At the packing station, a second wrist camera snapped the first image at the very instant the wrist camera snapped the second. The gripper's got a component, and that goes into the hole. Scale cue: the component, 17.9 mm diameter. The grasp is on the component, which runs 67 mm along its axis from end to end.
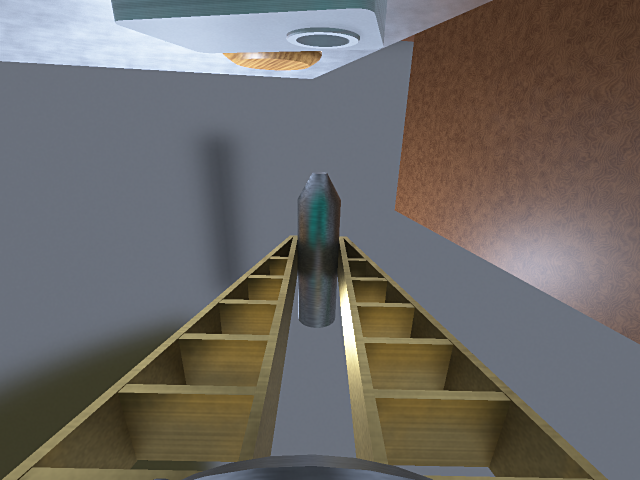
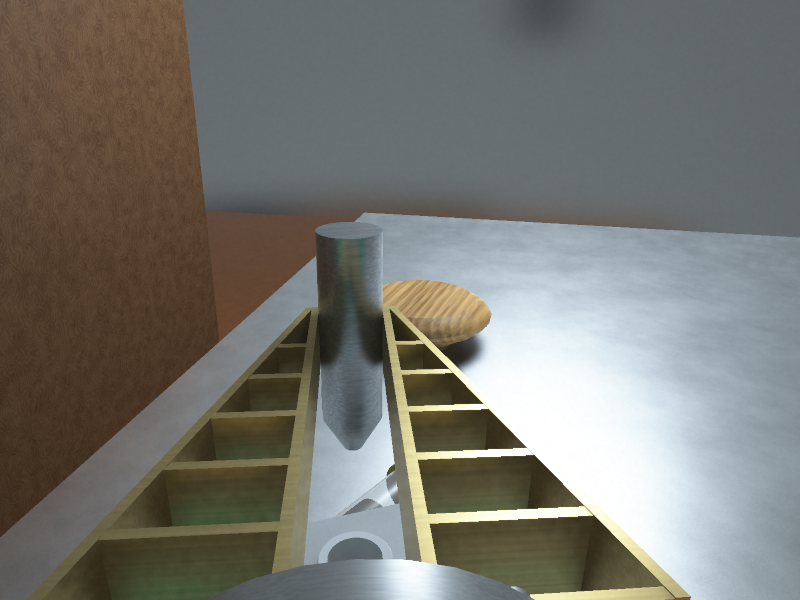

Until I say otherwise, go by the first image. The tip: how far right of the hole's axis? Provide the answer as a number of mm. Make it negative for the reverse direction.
0.0
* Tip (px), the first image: (319, 172)
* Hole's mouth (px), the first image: (322, 41)
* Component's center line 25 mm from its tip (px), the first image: (318, 232)
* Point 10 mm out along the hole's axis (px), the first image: (322, 74)
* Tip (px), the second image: (353, 444)
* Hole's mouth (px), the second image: (355, 557)
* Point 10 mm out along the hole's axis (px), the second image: (354, 534)
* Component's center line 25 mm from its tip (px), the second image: (351, 372)
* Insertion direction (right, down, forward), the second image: [-0.01, 0.93, 0.36]
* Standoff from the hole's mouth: 44.7 mm
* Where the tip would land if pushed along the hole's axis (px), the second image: (355, 557)
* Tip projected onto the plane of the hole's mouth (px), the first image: (322, 41)
